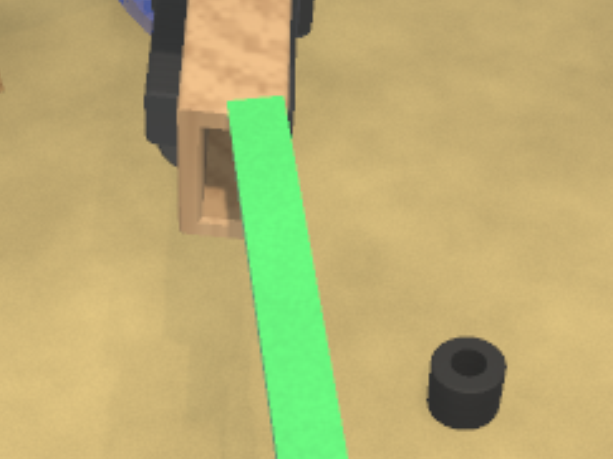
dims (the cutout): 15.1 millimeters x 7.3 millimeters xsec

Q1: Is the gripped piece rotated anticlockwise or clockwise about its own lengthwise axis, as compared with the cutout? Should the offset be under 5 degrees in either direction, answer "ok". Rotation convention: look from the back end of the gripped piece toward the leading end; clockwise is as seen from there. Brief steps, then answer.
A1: Across its leading end, its midline runs from [232, 150] to [286, 144]
Matched to the cutout, that would run from [232, 147] to [286, 147]
So it's rolled about 8° anticlockwise
Answer: Anticlockwise

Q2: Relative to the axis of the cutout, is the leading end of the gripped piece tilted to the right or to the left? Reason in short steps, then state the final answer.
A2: Leading end at [259, 147]
30 mm back along its center line: [288, 328]
If it were straight, that would be at [251, 328]
The difference has a component of 36.8 px to the right
At about 8.61 px/mm, that's 36.8 / 8.61 = 4.3 mm
Its back end leans asin(4.3 / 30) = 8° that way, so its leading end points to the left
Answer: Left

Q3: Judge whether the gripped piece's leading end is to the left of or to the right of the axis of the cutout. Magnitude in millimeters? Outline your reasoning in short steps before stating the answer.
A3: Leading end at [259, 147], cutout at [230, 180]
Gap along the axis ≈ 0.7 mm
Pushed straight in, it lands at [259, 143]
Its miss has a component of 27.9 px to the right
Scale that way ≈ 7.63 px/mm
Offset = 27.9 / 7.63 = 3.7 mm
Answer: Right, 3.7 mm

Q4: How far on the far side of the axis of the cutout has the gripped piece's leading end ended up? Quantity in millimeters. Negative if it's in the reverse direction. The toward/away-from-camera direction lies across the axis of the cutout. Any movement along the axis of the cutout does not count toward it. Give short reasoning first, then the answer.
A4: Leading end at [259, 147], cutout at [230, 180]
Gap along the axis ≈ 0.7 mm
Pushed straight in, it lands at [259, 143]
Its miss has a component of 40.1 px nearer to the camera
Scale that way ≈ 6.07 px/mm
Offset = 40.1 / 6.07 = 6.6 mm
Answer: -6.6
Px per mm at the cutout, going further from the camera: 5.8
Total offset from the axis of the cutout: 7.6 mm
